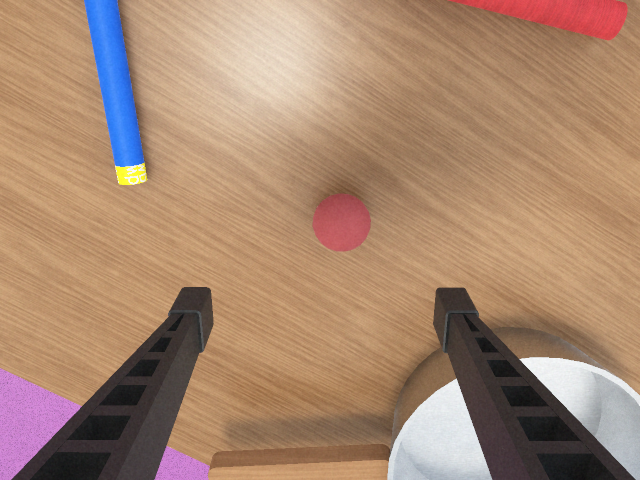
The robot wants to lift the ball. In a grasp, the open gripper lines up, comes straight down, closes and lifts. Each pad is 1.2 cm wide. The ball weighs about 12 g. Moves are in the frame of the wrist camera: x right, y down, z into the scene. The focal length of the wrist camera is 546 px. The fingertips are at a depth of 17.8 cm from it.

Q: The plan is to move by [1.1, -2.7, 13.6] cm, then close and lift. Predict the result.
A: It's held firmly, and lifts cleanly.

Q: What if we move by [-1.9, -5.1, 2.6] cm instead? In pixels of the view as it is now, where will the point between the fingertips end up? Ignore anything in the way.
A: [272, 161]

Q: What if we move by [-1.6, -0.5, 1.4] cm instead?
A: [277, 287]

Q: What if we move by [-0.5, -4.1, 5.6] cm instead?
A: [309, 195]
